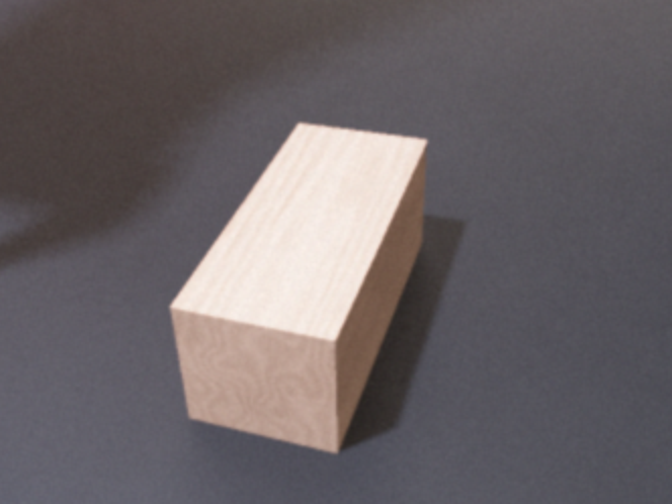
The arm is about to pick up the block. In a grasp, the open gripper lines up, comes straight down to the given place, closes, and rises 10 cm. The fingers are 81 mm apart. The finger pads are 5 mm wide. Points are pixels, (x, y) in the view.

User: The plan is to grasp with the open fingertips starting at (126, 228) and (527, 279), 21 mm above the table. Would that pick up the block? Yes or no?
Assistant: Yes
